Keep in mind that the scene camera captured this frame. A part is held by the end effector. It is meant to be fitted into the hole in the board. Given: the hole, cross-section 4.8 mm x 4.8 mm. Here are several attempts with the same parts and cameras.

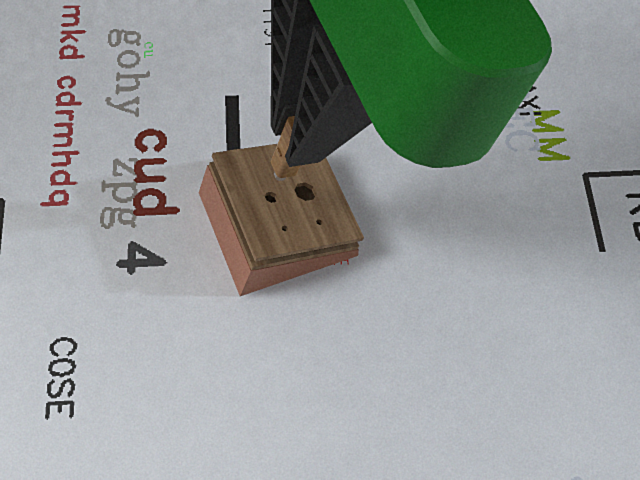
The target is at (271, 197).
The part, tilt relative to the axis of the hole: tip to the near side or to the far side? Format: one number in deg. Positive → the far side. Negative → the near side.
0
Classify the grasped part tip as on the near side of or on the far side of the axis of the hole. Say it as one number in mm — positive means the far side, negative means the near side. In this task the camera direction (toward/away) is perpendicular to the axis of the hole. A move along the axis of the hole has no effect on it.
0.0
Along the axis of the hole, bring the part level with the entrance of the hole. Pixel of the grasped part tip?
(271, 197)

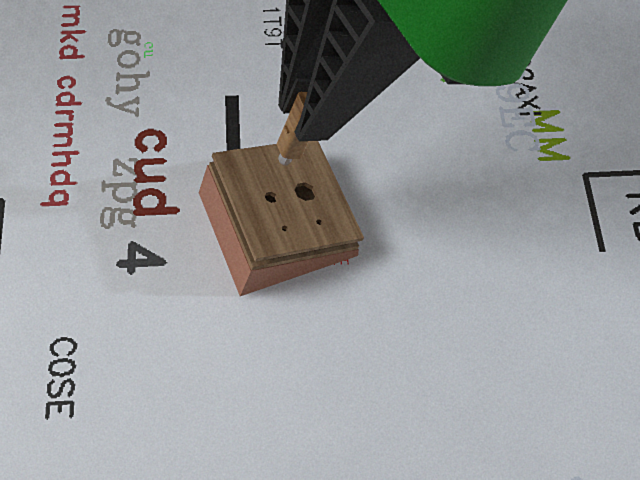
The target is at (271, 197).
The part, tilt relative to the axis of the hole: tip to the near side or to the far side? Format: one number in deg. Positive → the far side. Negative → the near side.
-11
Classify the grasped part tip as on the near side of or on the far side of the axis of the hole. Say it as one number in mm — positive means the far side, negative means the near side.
+4.0
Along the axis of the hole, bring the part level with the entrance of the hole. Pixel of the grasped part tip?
(272, 188)

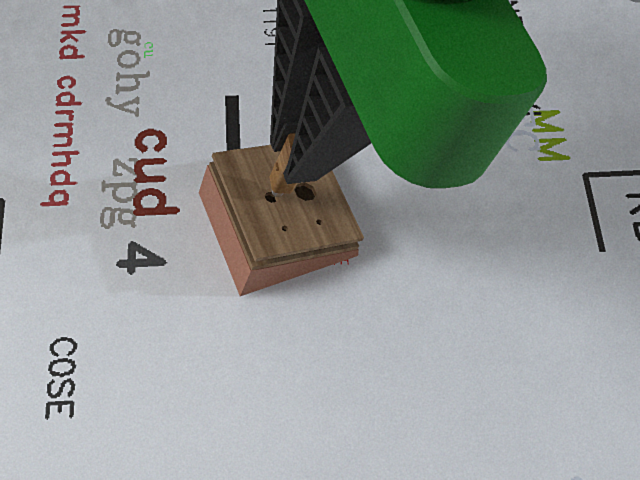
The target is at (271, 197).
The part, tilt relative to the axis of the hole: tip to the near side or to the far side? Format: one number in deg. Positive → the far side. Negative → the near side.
-1
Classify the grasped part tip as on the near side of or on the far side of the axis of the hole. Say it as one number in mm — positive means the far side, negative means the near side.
+1.0
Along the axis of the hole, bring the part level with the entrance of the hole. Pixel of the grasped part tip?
(275, 196)

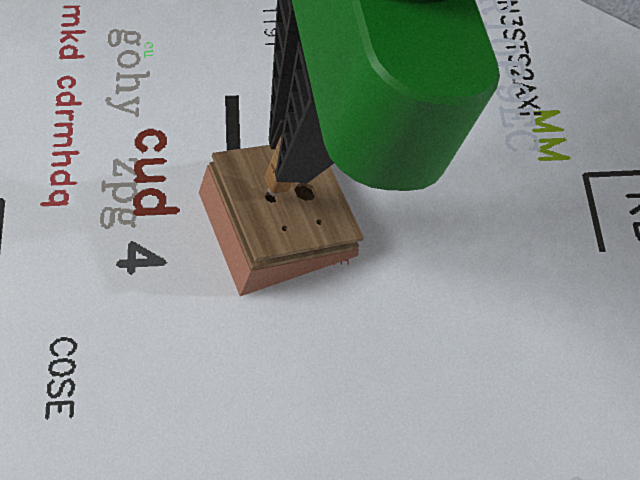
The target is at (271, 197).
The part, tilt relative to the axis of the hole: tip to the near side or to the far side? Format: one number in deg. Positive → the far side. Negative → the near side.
0
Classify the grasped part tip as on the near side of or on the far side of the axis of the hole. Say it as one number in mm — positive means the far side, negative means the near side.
0.0
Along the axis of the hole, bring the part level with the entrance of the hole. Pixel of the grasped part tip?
(271, 197)

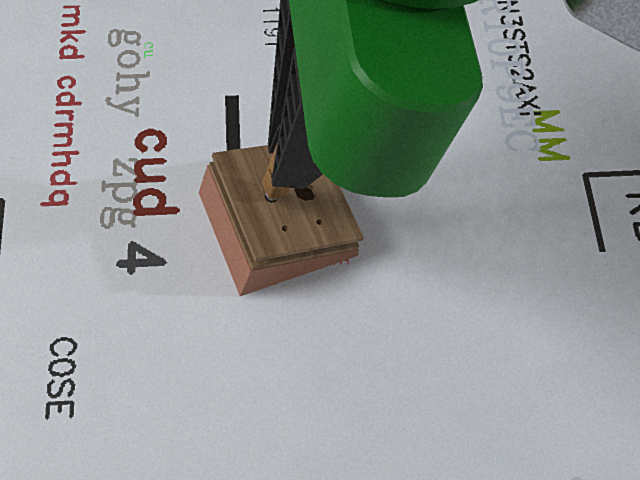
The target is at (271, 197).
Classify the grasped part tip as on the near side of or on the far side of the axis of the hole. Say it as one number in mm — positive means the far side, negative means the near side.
0.0
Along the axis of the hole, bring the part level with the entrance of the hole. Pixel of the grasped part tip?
(271, 197)

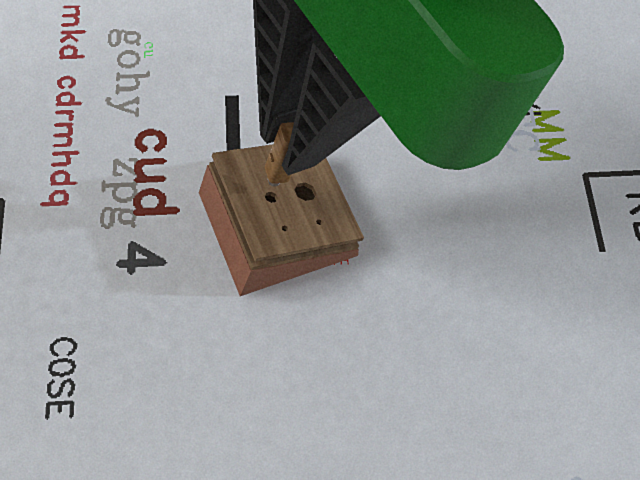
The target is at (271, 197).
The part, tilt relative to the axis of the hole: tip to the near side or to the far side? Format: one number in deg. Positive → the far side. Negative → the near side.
+1
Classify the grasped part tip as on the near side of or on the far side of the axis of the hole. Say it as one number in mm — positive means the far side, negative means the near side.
+0.4
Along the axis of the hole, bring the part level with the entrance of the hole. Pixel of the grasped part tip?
(268, 195)

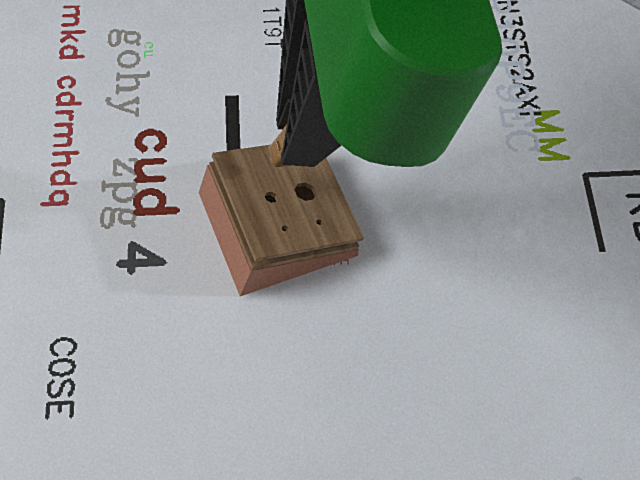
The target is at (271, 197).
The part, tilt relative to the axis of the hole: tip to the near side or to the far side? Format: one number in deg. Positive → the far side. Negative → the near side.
+11
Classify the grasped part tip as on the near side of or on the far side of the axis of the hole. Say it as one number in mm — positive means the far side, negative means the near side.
+8.7
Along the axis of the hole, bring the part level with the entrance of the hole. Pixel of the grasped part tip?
(269, 177)

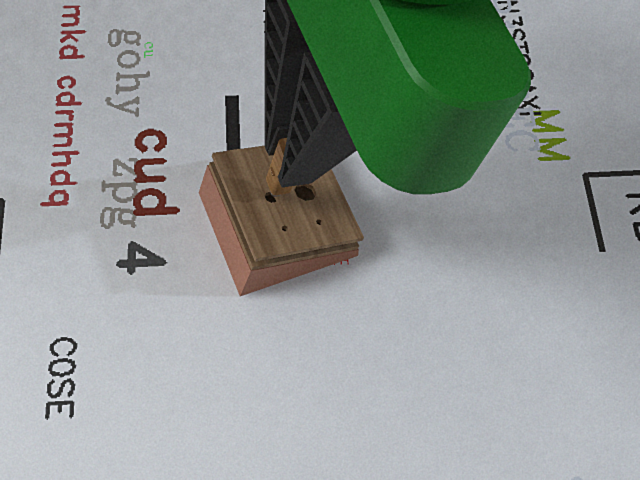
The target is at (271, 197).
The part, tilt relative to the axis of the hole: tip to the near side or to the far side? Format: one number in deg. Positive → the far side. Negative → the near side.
+5
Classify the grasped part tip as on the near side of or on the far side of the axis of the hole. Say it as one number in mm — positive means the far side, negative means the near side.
+0.8
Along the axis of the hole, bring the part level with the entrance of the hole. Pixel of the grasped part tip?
(273, 196)
